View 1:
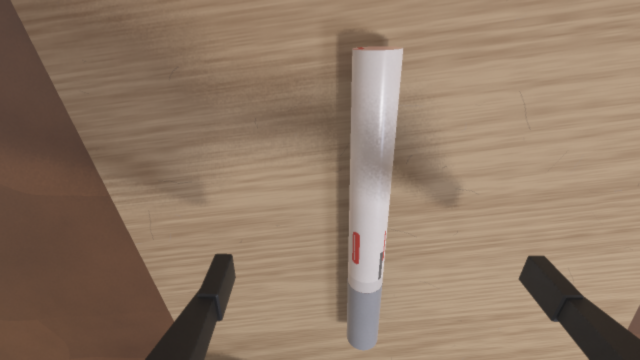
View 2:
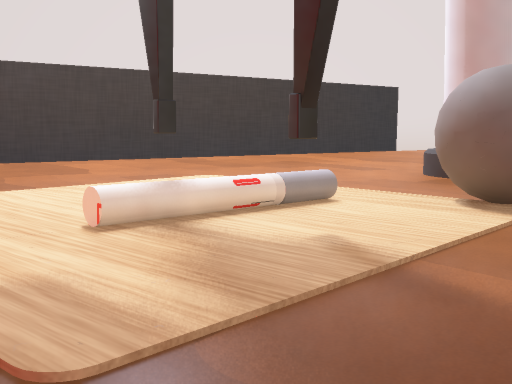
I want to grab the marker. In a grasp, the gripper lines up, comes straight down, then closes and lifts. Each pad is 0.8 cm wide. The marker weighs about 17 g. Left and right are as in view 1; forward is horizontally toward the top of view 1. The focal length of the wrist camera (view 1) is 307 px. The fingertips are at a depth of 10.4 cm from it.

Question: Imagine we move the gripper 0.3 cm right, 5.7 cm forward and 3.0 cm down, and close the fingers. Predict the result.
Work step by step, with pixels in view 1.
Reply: Open fingertips: (241, 74) and (528, 79)
Their height above the table: 0.6 cm
Way in: clear.
The fingers overlap it by 1.1 cm from their tips.
Width at the pads: 1.5 cm
Once gripped, the pads press on it head-on.
Weight: about 17 g
Center of mass: (367, 228), 6.1 cm horizontally from the middle of where it's gripped
The pads can hold that.
Answer: It's held firmly, and lifts cleanly.

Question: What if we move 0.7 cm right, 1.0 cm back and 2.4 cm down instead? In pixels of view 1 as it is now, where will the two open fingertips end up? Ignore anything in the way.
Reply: (268, 243) and (498, 245)

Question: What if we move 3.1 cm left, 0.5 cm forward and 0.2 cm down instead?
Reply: (139, 249) and (430, 251)
